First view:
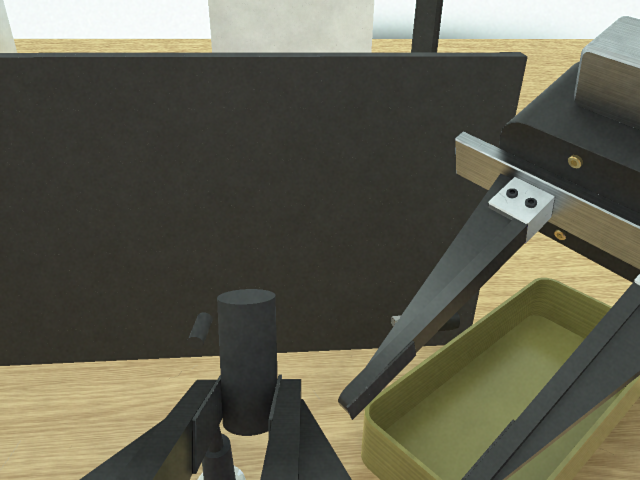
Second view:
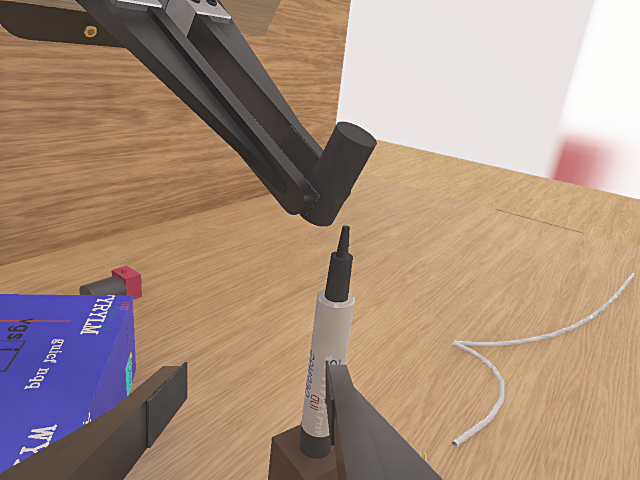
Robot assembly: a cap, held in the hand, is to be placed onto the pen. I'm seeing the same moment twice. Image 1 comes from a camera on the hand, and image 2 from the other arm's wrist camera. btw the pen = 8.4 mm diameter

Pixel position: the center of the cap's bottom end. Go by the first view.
[251, 422]

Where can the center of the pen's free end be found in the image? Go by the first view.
[211, 416]

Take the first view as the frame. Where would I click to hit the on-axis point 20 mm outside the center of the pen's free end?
[204, 356]

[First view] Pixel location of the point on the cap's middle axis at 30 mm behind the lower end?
[246, 296]

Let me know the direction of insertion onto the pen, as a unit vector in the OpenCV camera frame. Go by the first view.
[-0.02, 0.86, 0.52]

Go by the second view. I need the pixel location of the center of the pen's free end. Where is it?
[346, 226]

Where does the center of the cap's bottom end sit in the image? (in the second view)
[314, 214]

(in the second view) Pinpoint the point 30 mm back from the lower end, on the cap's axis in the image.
[356, 133]

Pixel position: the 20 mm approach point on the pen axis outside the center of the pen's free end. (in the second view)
[354, 168]

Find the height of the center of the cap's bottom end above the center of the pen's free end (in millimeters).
4.8 mm

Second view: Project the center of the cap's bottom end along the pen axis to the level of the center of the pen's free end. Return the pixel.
[313, 228]

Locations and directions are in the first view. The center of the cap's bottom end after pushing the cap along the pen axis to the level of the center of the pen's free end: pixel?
[252, 436]

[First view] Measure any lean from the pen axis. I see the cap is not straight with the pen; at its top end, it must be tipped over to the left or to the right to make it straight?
It must be tipped to the left.

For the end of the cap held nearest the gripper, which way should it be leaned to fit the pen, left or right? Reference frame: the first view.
left

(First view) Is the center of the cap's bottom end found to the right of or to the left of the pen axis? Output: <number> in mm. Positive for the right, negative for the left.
9.0

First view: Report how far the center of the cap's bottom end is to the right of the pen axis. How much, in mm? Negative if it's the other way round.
9.0

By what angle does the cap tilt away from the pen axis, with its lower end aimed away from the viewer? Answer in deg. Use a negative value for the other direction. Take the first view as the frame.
-22

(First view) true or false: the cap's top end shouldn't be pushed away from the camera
true

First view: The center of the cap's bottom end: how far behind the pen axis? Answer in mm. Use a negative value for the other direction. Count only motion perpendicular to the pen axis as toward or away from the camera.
-7.7

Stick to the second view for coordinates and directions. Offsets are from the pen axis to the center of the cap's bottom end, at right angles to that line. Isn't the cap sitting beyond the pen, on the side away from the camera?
No

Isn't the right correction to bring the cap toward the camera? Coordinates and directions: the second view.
No
